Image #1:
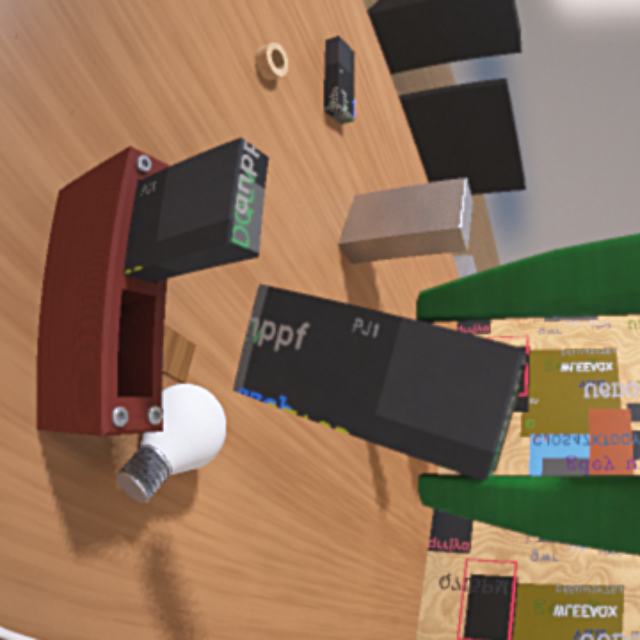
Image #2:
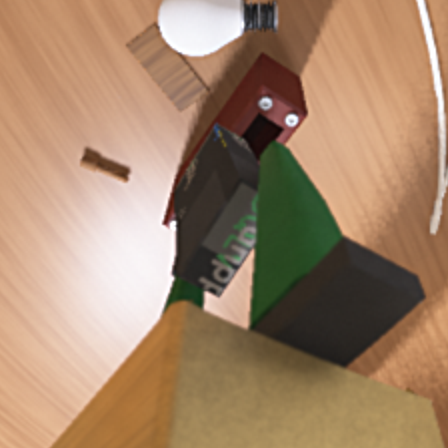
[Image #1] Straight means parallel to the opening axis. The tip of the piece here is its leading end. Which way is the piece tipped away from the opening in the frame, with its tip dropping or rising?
rising
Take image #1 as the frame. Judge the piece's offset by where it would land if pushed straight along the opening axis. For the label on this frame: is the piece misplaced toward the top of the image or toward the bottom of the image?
Bottom
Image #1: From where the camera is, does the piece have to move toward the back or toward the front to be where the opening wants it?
front
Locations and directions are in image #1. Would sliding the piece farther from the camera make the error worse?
Yes
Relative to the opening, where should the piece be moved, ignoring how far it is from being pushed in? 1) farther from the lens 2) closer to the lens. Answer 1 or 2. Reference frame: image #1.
2
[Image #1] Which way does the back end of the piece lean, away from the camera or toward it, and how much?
Toward the camera, 3 degrees.
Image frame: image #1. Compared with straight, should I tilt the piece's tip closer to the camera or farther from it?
Closer to the camera.
